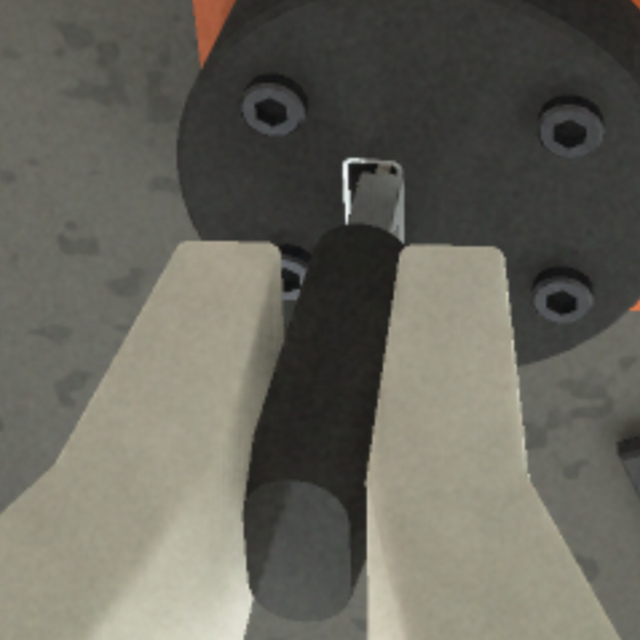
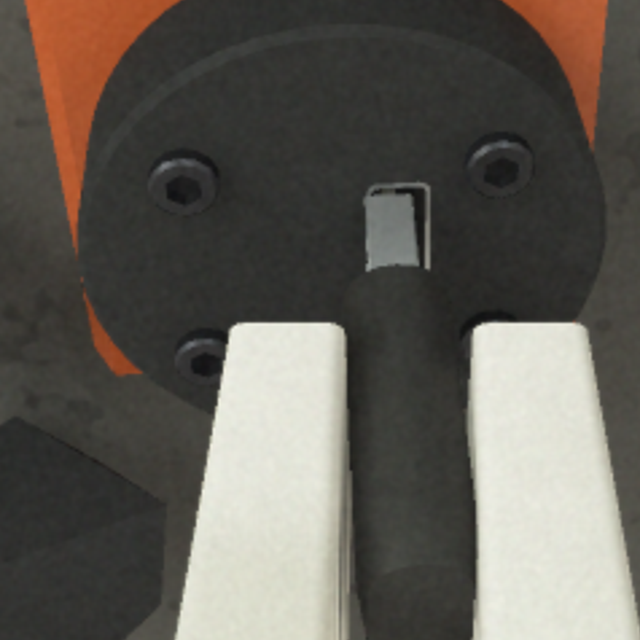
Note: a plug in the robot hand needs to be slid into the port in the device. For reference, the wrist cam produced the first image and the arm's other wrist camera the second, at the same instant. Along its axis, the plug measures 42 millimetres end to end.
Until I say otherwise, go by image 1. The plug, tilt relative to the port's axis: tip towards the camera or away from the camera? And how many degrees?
5 deg away
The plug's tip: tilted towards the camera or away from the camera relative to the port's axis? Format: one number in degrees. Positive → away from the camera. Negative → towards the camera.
5
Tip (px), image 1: (383, 220)
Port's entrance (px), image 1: (374, 210)
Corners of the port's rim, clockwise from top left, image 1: (347, 161), (397, 165), (400, 258), (352, 254)
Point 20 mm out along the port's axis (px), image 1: (335, 354)
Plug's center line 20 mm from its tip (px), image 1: (349, 352)
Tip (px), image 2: (388, 239)
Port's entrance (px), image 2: (399, 239)
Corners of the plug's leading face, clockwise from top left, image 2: (364, 194), (412, 192), (411, 281), (366, 283)
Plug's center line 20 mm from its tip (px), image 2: (401, 396)
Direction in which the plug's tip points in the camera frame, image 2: [-0.07, -0.71, 0.70]
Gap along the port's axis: 0.7 mm
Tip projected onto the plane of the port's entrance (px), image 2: (388, 234)
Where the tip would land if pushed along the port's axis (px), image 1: (384, 216)
